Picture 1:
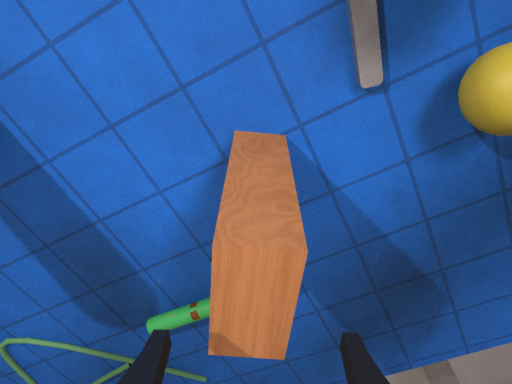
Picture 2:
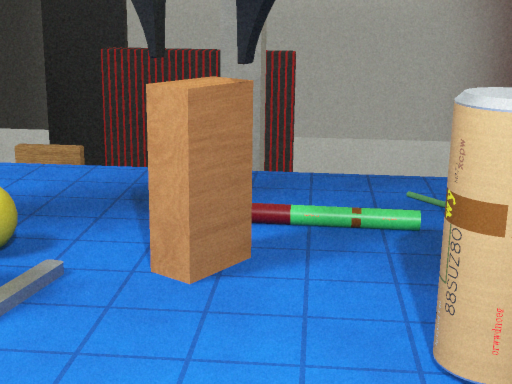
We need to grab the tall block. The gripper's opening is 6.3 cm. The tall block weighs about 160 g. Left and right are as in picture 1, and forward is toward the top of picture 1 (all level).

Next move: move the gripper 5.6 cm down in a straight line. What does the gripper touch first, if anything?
Nothing
